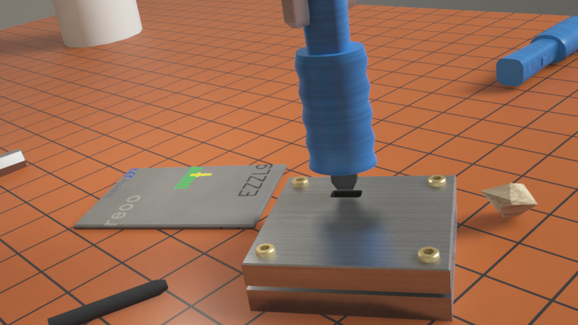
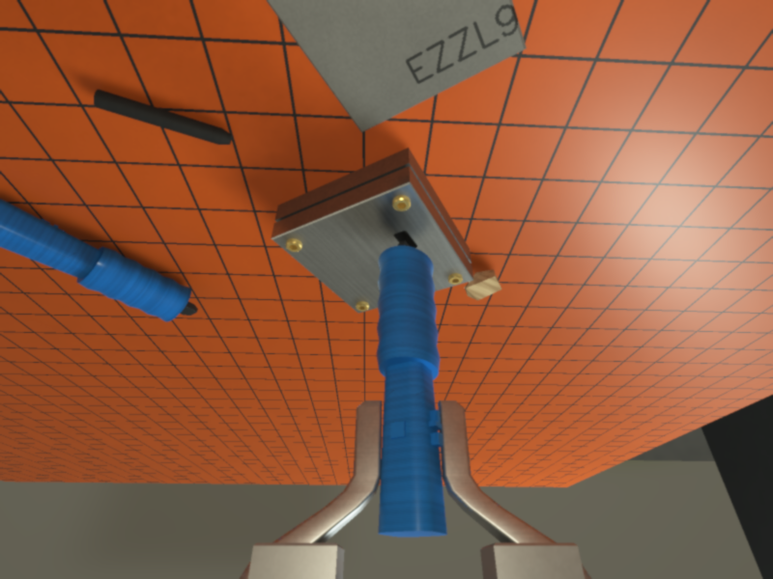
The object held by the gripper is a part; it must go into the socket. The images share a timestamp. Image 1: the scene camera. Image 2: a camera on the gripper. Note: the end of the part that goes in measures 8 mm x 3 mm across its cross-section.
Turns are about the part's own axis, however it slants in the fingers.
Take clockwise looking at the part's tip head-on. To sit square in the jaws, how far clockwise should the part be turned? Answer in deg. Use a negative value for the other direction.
-28
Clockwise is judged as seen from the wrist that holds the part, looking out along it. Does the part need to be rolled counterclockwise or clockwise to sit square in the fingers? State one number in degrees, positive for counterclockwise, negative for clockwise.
-28
